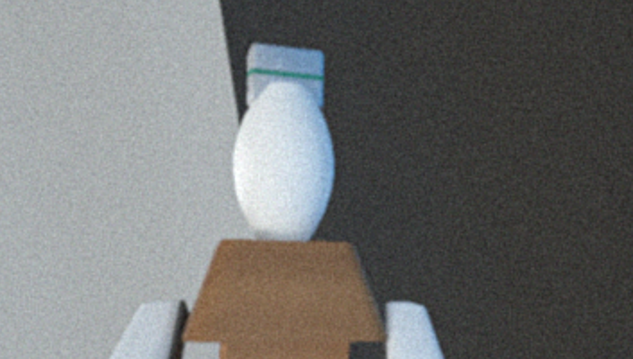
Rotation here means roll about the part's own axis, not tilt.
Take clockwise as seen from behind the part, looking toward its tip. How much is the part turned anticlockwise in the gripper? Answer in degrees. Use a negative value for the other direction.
-16
